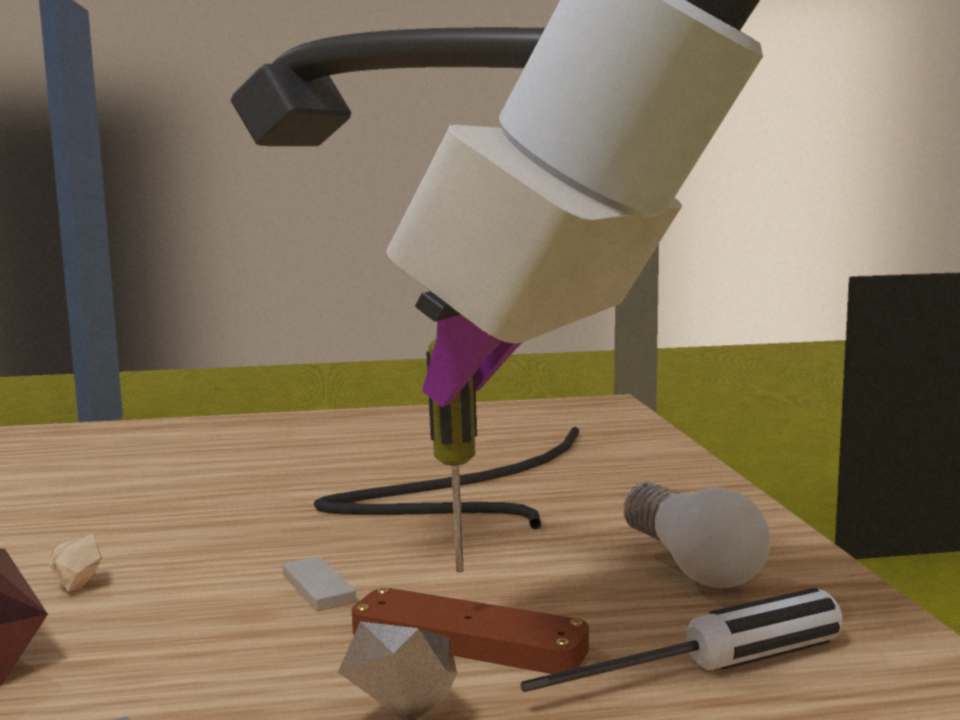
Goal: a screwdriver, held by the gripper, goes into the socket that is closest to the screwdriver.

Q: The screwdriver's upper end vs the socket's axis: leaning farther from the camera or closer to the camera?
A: Closer
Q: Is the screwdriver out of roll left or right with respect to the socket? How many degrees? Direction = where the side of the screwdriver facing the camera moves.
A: Hard to tell from this view: probably between 12° left and 49° right. A closer look or another angle would help.
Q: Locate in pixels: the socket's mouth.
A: (468, 617)
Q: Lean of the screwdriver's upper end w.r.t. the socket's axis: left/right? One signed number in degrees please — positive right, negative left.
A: -1
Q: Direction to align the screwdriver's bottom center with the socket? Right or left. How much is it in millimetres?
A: Right, 3 mm
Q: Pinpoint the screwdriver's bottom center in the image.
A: (459, 571)
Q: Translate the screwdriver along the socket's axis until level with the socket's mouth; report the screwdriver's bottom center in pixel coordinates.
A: (460, 616)
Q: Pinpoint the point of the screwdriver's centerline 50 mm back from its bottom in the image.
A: (454, 455)
